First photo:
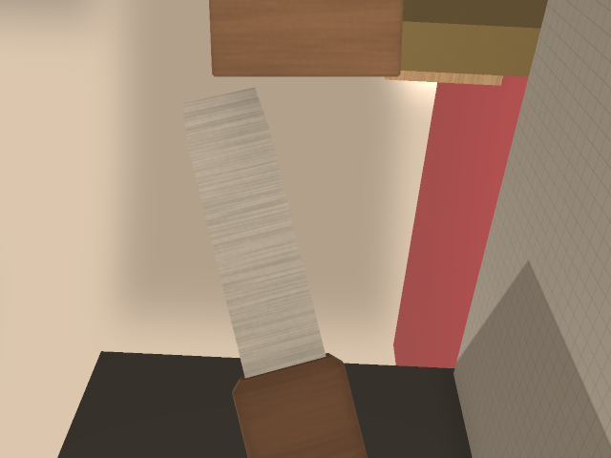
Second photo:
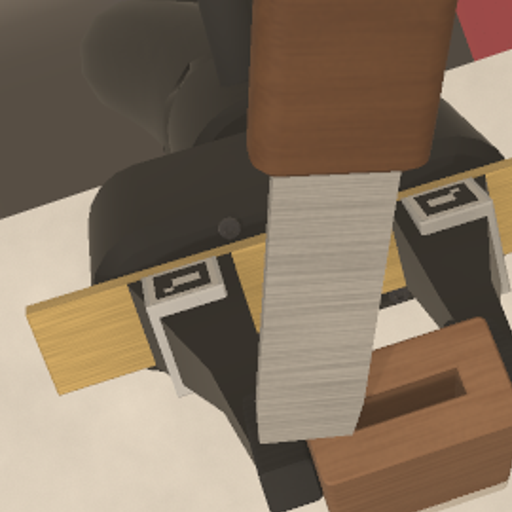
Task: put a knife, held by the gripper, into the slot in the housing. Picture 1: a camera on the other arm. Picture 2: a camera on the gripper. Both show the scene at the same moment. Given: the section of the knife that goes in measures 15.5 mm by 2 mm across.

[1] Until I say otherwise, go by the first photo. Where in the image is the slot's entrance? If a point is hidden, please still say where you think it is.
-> (306, 74)
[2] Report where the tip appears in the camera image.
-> (218, 96)
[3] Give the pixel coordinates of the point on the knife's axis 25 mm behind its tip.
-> (250, 224)
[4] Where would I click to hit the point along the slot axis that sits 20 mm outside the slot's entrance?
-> (306, 181)
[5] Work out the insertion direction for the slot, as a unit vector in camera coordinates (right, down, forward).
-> [0.00, -0.96, -0.28]
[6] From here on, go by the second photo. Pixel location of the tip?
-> (306, 436)
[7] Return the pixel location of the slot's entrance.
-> (406, 397)
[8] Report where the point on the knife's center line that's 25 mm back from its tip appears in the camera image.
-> (319, 320)
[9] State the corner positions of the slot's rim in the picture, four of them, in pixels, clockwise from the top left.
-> (346, 402), (456, 366), (467, 392), (355, 429)
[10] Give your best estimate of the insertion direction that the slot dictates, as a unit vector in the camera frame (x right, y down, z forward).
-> [0.01, 0.40, 0.92]
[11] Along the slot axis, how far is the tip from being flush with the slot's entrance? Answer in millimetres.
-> 4.0 mm
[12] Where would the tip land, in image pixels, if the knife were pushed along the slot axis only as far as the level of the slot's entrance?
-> (308, 445)
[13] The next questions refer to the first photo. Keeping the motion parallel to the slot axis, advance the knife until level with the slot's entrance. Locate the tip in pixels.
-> (217, 74)
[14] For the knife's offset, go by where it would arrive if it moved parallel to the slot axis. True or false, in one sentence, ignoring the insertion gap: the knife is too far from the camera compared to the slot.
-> True, it is too far from the camera.
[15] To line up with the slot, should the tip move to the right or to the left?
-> right
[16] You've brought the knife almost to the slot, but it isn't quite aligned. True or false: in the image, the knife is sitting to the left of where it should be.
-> True
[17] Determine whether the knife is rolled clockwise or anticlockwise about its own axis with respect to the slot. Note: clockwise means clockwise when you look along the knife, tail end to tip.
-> clockwise
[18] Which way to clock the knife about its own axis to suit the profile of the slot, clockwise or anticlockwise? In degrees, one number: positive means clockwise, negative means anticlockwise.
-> -7
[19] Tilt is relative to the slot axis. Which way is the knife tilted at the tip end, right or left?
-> Left
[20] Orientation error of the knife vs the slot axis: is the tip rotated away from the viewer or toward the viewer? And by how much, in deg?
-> 18° away
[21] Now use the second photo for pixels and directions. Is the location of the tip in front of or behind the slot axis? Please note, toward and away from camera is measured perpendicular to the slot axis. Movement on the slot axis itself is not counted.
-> in front
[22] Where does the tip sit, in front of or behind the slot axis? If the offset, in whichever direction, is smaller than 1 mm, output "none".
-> in front
